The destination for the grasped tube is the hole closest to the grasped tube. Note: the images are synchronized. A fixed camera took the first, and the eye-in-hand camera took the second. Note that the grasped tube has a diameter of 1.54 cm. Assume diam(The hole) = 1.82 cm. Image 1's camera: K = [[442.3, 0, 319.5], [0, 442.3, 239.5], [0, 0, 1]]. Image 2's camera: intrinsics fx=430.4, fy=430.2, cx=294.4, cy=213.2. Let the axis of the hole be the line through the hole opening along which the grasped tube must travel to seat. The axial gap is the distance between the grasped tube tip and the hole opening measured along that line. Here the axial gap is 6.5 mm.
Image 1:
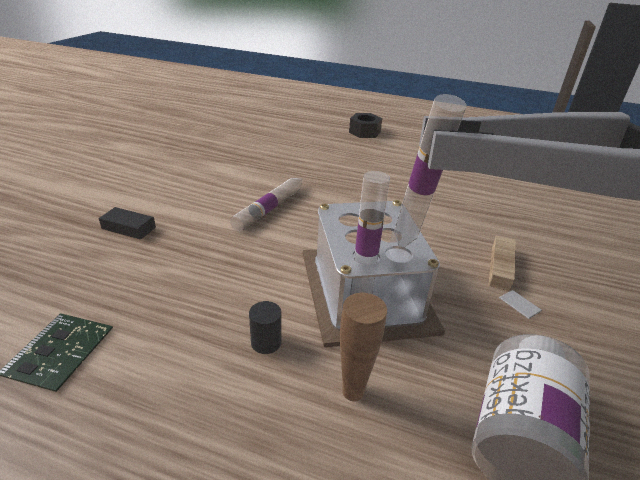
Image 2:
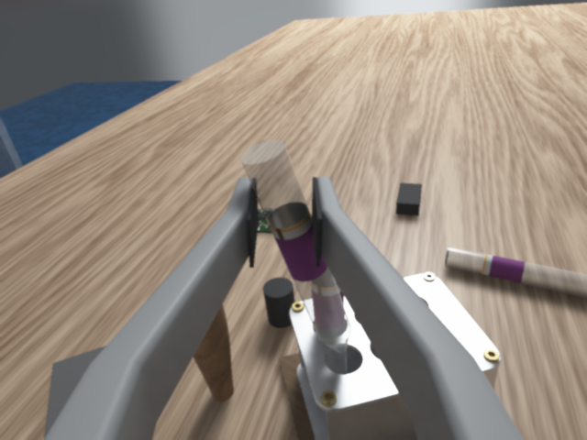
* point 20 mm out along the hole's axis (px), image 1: (403, 228)
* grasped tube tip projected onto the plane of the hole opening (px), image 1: (399, 254)

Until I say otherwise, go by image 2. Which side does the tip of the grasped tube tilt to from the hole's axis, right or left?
right
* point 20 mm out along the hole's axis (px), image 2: (342, 327)
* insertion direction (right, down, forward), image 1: [-0.05, 0.82, 0.58]

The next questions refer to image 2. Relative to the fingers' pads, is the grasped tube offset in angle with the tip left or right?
right
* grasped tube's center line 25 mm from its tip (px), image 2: (327, 313)
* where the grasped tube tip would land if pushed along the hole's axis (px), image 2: (342, 359)
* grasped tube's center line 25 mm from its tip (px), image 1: (410, 219)
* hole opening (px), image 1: (398, 254)
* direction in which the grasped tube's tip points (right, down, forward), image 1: [-0.09, 0.67, 0.74]
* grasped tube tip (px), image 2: (342, 349)
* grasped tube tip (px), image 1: (401, 246)

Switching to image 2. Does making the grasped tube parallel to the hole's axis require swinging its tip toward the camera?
yes
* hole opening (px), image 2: (343, 358)

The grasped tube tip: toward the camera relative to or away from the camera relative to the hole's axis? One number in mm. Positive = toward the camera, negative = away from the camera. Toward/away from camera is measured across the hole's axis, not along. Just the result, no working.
0.7

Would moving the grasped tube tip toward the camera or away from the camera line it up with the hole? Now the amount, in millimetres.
0.7 mm away

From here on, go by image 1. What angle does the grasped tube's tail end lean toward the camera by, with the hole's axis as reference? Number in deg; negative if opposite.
12

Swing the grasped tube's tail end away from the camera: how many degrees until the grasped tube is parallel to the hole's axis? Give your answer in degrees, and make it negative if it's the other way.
12
